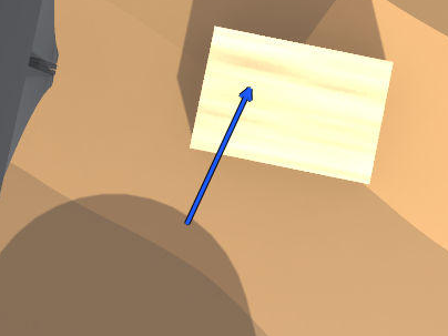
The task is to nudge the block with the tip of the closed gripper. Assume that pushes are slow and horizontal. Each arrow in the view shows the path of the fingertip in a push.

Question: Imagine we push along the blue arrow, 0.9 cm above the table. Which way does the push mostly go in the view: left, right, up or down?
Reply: up

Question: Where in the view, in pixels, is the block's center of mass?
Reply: (291, 106)

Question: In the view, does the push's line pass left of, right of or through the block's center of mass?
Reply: Left of it

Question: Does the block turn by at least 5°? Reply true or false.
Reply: true
